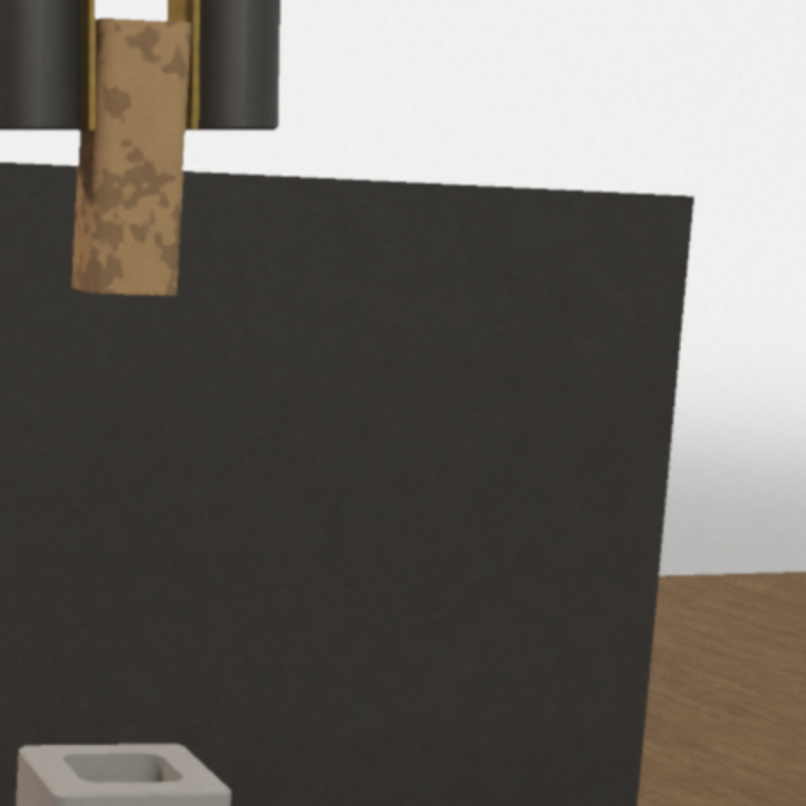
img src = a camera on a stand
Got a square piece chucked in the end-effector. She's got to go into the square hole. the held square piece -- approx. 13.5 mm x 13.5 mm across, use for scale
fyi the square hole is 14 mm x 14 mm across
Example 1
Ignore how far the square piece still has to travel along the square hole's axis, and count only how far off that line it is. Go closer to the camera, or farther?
Closer.
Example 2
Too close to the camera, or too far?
Too far.
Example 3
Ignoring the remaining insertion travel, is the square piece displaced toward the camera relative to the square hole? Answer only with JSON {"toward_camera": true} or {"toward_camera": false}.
{"toward_camera": false}
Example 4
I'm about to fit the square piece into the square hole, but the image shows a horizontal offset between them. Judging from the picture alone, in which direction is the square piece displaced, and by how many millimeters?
Left, 3.5 mm.
